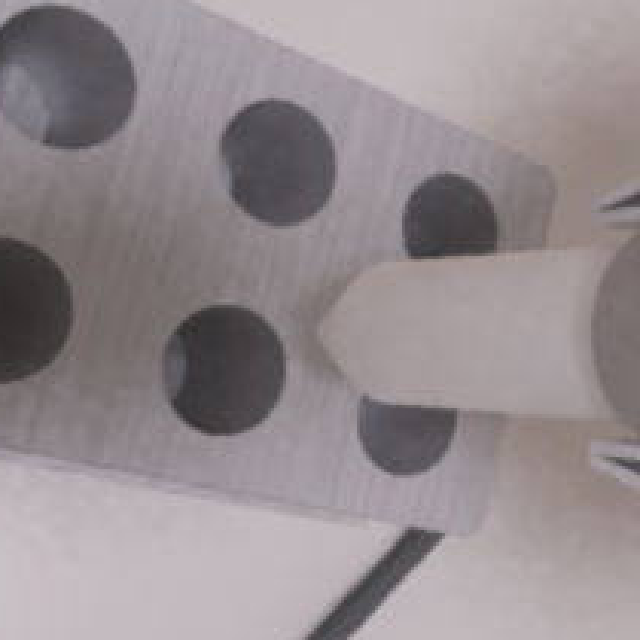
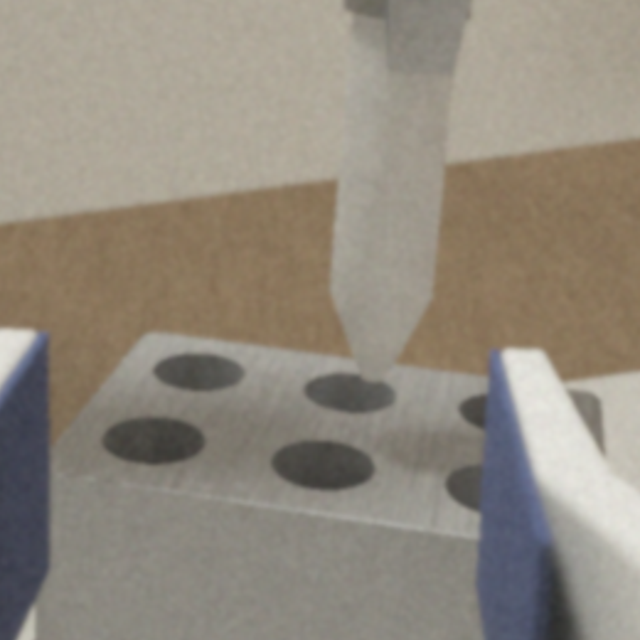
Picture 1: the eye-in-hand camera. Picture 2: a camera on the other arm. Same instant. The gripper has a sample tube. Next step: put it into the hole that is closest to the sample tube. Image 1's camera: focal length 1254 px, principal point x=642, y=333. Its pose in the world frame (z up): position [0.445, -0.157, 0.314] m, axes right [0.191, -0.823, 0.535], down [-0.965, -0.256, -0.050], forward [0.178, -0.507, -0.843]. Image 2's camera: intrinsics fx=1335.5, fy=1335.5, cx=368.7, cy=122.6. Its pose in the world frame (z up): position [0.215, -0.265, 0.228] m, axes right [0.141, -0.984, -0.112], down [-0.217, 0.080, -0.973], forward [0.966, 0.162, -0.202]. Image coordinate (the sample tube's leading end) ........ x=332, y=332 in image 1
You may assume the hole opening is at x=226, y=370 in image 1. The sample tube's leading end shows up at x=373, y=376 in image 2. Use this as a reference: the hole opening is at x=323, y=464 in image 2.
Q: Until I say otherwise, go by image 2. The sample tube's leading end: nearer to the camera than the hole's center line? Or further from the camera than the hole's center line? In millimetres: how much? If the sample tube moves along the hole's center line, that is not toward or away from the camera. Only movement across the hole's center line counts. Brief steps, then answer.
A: Image 2: tip at x=373, y=376, hole at x=323, y=464
Image 1: tip at x=332, y=332, hole at x=226, y=370
Let g be the gap along the axis, d the offset away from image 2's camera, and s the offset to the right in image 2
s ≈ 8.7 mm
In image 2 it looks 18.3 mm out along the axis: 0.88 g + 0.47 d - 0.01 s = 18.3
In image 1 it looks -6.7 mm across the axis (down is positive): -1.0 d + 0.08 s = -6.7
Solving: g = 16.9 mm, d = 7.4 mm
Answer: 7.4 mm further
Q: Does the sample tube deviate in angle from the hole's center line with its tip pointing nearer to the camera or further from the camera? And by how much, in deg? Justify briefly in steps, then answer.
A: If it were straight, the sample tube would be seen about 66° from end-on
It's seen about 66° from end-on
Its rear end leans 66 - 66 = 0°
Answer: 0°
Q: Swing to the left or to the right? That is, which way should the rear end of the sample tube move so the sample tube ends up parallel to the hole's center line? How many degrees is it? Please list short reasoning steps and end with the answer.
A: Tip at x=373, y=376
50 mm back along its center line: x=394, y=143
If it were straight, that would be at x=394, y=143
The difference has a component of 0.0 px to the right
At about 5.04 px/mm, that's 0.0 / 5.04 = 0.0 mm
Its rear end leans asin(0.0 / 50) = 0° that way
Answer: 0°
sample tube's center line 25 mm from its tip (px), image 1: x=421, y=332
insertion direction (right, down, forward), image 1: [-0.69, 0.00, 0.73]
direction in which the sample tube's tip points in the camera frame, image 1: [-0.69, 0.00, 0.73]
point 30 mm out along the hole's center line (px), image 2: x=334, y=327
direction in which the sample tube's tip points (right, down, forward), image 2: [-0.08, 0.97, 0.23]
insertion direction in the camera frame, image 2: [-0.08, 0.97, 0.23]
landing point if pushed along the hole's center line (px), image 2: x=366, y=451
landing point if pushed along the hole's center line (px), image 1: x=281, y=332
